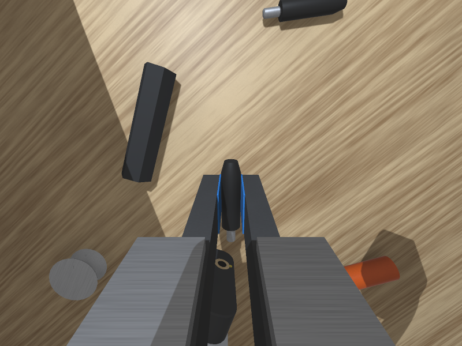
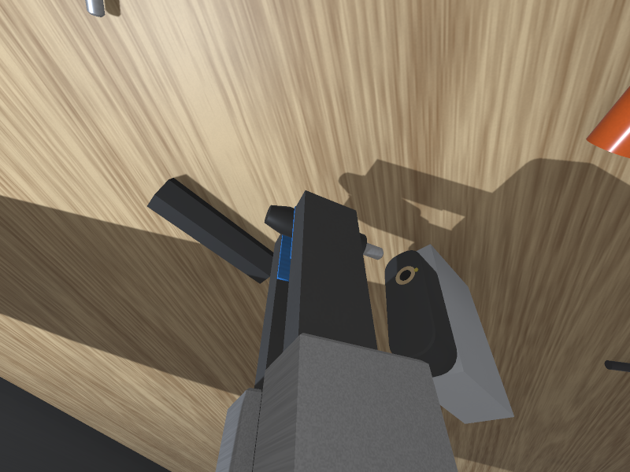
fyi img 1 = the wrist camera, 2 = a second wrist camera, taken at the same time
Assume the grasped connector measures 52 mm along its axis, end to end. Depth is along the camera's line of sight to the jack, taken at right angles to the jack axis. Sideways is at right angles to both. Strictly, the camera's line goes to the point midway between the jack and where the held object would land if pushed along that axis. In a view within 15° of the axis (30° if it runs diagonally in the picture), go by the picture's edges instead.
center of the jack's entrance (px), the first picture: (222, 263)
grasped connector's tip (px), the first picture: (230, 240)
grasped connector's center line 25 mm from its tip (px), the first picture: (230, 205)
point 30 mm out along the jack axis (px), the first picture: (237, 223)
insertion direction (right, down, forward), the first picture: [-0.33, 0.93, 0.17]
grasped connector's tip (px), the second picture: (380, 254)
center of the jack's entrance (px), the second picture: (405, 275)
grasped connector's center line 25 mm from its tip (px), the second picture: (330, 236)
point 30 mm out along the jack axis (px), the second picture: (365, 235)
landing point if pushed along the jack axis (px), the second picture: (404, 278)
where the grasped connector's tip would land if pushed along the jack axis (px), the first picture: (221, 265)

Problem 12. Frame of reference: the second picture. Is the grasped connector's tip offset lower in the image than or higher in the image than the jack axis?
lower

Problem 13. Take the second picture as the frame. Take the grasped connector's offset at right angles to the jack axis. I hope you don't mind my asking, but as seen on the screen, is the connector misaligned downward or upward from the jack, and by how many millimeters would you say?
Downward, 1 mm

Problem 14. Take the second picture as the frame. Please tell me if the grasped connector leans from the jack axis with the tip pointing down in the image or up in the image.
up

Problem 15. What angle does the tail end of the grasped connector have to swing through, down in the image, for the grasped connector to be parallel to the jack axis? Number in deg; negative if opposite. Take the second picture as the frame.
-22

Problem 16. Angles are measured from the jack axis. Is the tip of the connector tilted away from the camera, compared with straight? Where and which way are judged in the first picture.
Yes

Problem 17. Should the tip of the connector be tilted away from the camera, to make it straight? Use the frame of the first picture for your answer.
No
